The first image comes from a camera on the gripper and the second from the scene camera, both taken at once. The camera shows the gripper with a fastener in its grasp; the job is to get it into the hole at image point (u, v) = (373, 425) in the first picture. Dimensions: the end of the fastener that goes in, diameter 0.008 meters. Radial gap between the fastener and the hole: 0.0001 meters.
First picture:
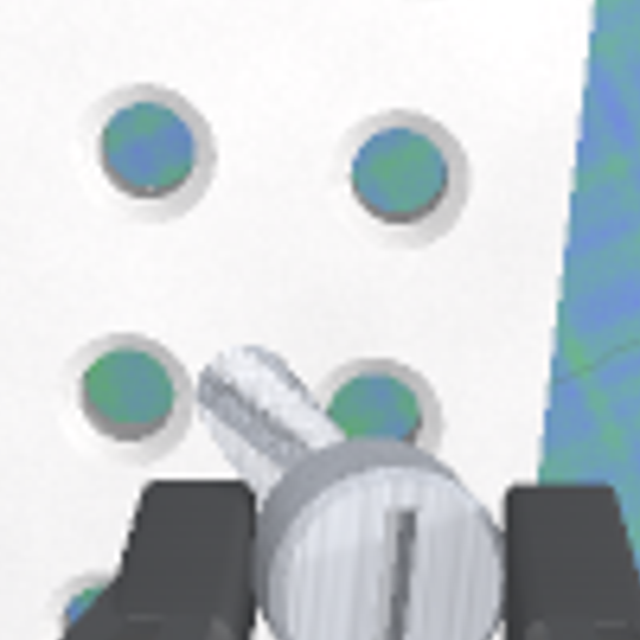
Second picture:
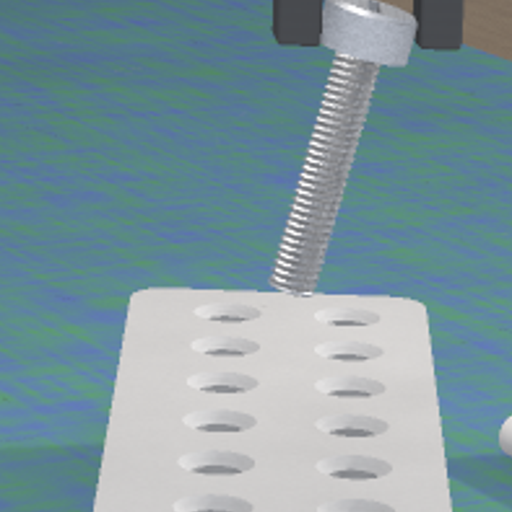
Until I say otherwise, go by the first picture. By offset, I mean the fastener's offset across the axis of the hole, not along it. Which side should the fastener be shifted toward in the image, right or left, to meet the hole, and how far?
Right, 10.0 mm
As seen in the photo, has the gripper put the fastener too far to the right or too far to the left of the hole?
It has put it too far to the left.
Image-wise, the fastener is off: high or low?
High
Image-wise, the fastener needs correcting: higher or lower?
Lower
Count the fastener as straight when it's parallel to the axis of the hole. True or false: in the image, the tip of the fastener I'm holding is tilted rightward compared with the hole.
False
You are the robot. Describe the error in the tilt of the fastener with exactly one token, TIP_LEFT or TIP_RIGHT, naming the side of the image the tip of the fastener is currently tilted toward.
TIP_LEFT
